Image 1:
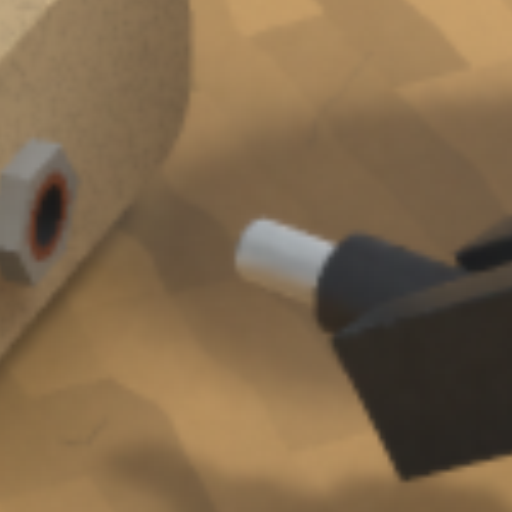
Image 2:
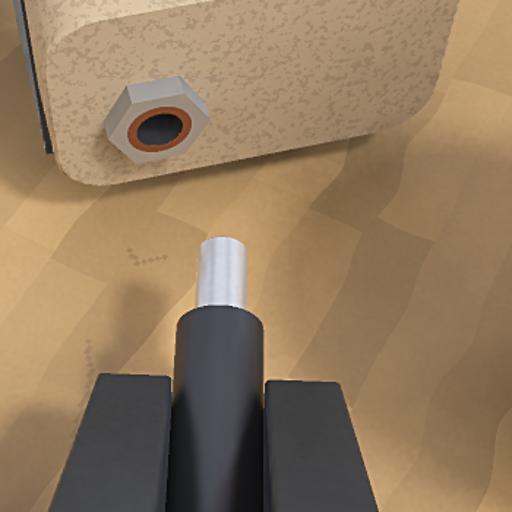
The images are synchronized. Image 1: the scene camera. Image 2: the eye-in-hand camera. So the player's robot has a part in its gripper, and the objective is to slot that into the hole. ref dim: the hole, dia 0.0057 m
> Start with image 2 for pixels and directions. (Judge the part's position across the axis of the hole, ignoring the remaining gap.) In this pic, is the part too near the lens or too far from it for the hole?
Too far

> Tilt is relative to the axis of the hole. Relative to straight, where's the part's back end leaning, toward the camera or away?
It's leaning toward the camera.

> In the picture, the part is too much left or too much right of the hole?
Too much right

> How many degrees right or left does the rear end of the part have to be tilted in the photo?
15.8° right.

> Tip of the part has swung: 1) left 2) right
2

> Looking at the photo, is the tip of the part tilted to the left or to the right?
To the right.
